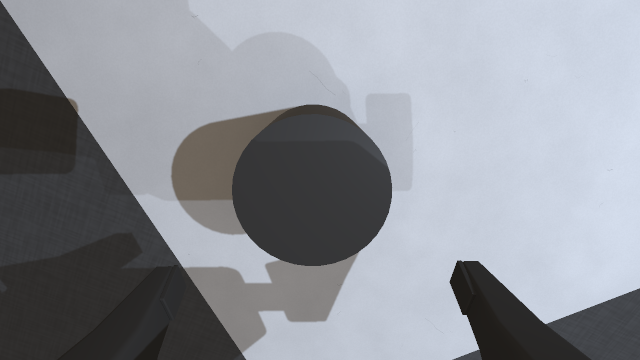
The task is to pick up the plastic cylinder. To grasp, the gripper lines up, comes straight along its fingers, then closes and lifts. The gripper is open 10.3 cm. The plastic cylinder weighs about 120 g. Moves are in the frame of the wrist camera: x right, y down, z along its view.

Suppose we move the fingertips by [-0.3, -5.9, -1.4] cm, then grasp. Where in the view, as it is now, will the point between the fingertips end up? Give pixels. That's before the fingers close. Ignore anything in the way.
[309, 109]

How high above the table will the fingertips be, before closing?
4.9 cm

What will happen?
It slips out as the fingers close.

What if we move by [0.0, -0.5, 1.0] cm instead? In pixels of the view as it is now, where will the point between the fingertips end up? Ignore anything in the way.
[318, 253]

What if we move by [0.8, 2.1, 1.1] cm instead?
[337, 316]

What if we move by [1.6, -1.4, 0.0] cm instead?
[360, 235]

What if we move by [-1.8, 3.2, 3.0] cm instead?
[280, 322]
